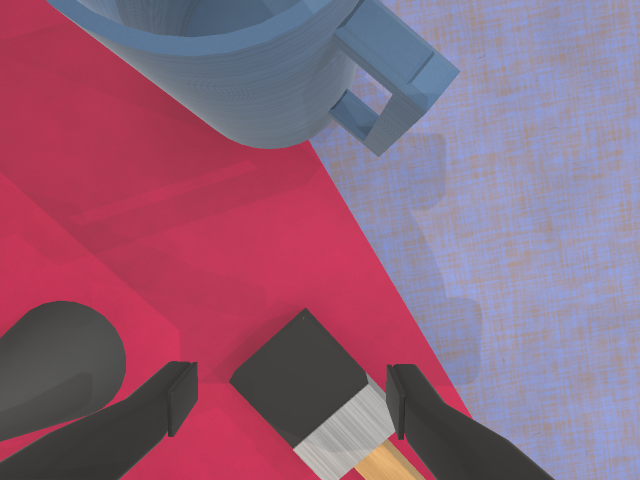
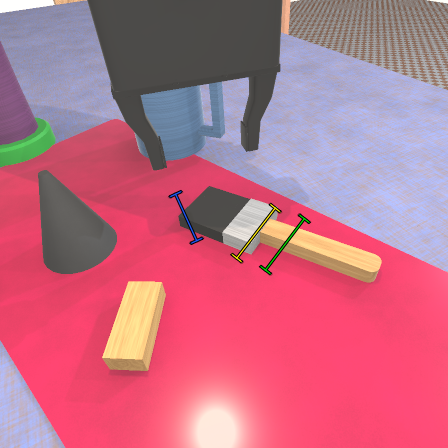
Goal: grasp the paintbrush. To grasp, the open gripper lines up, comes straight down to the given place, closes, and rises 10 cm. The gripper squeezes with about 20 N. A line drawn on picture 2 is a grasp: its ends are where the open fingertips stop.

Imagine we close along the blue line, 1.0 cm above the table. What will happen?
It slips out as the fingers close.

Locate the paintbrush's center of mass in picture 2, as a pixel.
(258, 227)
